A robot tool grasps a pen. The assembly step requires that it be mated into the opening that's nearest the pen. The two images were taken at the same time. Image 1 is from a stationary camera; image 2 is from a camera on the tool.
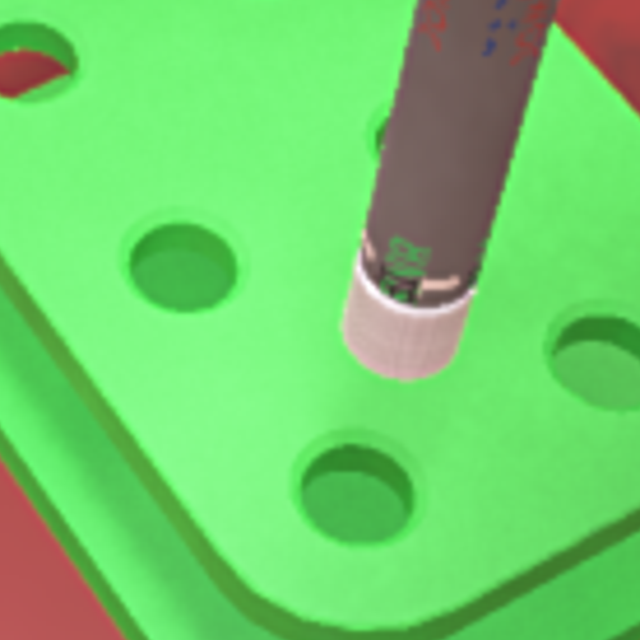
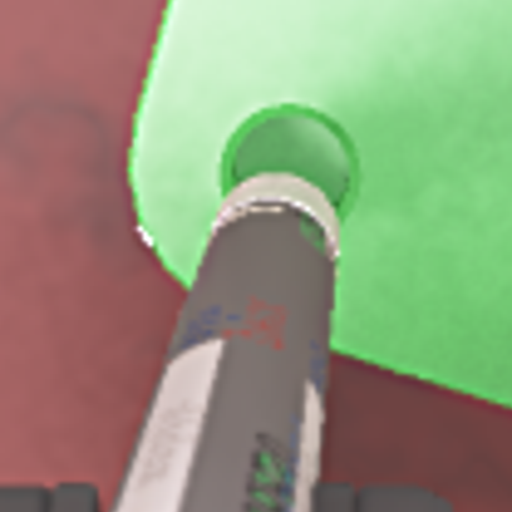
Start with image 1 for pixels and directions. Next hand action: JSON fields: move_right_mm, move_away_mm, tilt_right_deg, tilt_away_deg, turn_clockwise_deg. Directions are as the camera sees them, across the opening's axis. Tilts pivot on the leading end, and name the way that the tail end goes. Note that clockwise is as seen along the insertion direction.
{"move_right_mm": -0.2, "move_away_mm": 0.1, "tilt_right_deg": 0, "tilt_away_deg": 0, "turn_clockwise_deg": 0}
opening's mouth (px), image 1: (359, 487)
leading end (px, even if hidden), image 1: (399, 336)
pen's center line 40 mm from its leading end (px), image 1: (472, 54)
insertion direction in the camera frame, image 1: [-0.02, 0.59, 0.81]
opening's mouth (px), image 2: (290, 175)
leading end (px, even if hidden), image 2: (277, 234)
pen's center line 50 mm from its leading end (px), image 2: (240, 399)
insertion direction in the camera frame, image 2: [0.00, -0.35, 0.94]
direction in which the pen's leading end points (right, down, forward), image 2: [0.00, -0.35, 0.94]
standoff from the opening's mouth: 27 mm
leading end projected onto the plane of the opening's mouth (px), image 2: (290, 177)
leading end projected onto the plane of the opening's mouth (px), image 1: (360, 489)
